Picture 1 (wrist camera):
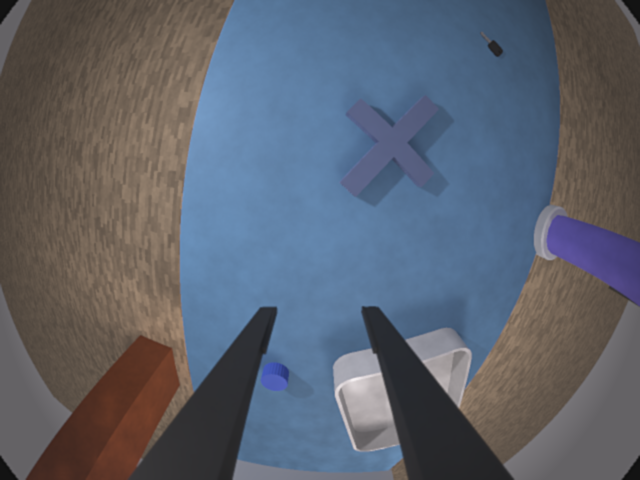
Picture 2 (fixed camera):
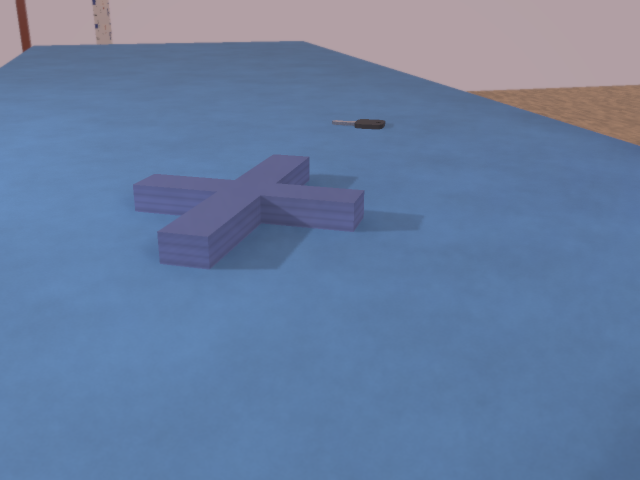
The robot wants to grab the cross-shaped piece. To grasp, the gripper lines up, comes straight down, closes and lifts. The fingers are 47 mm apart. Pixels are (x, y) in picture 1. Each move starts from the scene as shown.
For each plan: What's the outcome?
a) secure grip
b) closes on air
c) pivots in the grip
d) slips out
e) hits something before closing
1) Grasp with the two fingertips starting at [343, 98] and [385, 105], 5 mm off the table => d
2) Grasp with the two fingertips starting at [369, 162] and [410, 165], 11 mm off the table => e
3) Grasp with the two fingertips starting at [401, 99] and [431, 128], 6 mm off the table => a
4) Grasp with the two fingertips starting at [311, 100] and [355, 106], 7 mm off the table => e
